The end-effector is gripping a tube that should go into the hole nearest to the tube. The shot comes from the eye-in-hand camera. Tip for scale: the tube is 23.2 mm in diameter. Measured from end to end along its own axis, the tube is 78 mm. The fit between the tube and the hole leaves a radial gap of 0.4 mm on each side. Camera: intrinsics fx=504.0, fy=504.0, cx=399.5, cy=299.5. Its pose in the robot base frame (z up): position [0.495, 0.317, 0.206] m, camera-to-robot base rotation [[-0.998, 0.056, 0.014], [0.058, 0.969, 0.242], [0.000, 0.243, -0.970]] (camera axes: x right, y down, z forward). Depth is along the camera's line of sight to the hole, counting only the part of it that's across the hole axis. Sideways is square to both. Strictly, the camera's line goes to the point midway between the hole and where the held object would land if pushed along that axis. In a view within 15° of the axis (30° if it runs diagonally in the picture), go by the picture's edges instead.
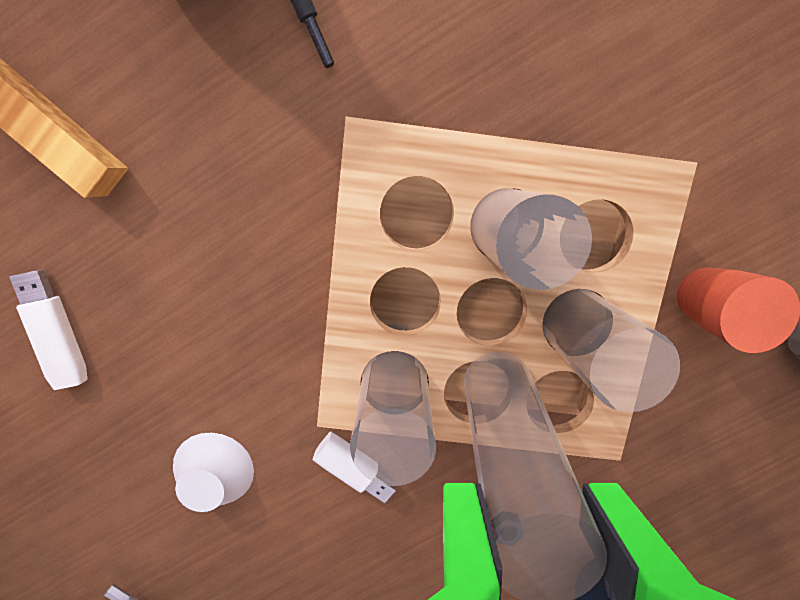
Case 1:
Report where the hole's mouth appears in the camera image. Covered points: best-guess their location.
(477, 392)
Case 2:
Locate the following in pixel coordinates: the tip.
(496, 381)
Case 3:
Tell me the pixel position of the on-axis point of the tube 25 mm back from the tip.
(507, 419)
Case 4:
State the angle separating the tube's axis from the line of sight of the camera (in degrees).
28
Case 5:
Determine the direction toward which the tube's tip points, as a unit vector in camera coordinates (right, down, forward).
[0.05, -0.31, 0.95]
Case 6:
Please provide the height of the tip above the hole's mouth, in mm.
1
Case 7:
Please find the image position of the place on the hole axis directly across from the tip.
(478, 394)
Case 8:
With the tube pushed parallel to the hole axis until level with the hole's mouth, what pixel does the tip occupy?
(496, 379)
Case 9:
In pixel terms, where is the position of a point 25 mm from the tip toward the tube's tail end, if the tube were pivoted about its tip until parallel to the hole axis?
(512, 414)
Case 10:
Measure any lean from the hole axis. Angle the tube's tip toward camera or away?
away
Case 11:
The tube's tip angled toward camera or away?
toward
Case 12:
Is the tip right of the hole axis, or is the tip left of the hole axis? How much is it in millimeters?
8 mm right
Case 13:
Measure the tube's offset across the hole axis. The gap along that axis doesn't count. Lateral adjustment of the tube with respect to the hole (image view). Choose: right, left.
Left
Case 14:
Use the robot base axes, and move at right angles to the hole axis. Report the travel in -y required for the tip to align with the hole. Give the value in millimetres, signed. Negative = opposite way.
-5
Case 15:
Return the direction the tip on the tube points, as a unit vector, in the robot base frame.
[-0.06, -0.07, -1.00]
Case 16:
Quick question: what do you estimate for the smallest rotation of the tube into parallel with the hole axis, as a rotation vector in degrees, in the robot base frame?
[4, -3, 0]
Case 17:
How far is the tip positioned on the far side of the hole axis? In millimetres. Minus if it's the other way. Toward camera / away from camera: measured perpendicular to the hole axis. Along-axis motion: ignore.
-2
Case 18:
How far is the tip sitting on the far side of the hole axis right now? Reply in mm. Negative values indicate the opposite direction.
-2
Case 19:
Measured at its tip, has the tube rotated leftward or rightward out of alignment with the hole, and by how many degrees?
Rightward, 4°
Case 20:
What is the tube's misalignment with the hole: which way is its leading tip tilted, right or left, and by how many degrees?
Right, 4 degrees
